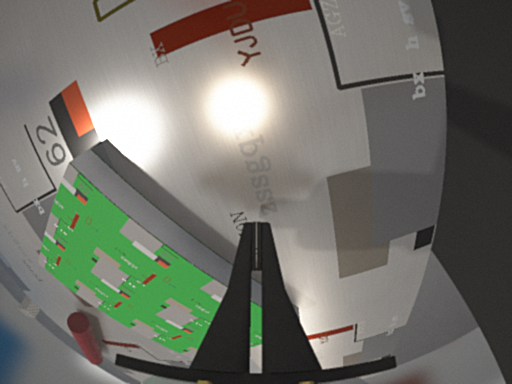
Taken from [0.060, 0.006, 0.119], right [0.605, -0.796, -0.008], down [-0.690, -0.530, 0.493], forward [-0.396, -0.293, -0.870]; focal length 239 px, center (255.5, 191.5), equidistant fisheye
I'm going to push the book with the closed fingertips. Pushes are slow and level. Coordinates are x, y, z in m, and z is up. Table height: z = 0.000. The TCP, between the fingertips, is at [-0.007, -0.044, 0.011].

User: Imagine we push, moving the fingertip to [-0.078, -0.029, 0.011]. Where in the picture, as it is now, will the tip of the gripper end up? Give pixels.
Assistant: [180, 276]

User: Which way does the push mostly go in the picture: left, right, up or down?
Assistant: left

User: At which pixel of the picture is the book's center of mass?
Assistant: [155, 294]

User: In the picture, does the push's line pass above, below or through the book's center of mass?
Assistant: Through it

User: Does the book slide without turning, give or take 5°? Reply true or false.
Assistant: true
